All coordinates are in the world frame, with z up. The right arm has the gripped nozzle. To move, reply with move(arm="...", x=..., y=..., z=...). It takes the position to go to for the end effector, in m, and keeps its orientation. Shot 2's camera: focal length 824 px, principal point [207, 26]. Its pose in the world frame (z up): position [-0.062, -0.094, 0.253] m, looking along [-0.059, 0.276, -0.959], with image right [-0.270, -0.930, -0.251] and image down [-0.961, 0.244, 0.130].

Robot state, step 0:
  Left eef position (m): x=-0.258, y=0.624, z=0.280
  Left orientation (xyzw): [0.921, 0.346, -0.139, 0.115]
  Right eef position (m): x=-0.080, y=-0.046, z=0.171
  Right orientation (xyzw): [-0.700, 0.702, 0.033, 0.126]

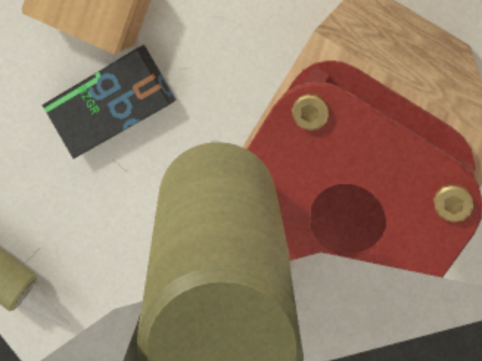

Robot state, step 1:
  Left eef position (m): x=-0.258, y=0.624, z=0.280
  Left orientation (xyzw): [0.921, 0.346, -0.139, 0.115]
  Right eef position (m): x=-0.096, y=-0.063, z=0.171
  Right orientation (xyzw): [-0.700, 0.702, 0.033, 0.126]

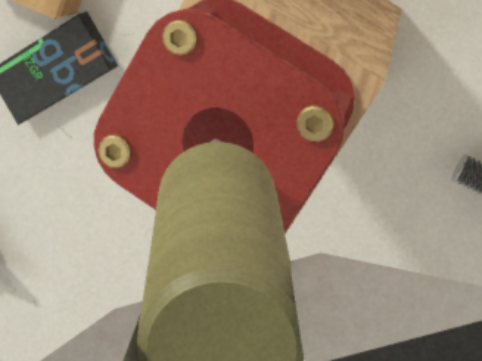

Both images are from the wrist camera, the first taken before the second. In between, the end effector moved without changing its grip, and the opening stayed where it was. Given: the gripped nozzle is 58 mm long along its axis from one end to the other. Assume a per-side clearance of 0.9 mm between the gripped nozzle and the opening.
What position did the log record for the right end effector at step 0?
x=-0.080, y=-0.046, z=0.171

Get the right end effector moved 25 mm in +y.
move(arm="right", x=-0.096, y=-0.038, z=0.171)

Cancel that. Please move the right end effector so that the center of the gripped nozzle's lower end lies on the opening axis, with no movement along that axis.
move(arm="right", x=-0.096, y=-0.063, z=0.171)
